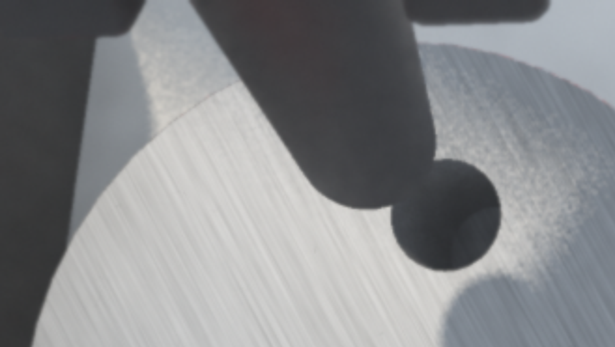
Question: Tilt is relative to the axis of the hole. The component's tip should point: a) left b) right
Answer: b

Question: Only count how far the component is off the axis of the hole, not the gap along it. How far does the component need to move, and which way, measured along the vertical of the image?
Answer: 1 mm toward the bottom

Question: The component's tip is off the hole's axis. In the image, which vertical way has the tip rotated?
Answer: Down
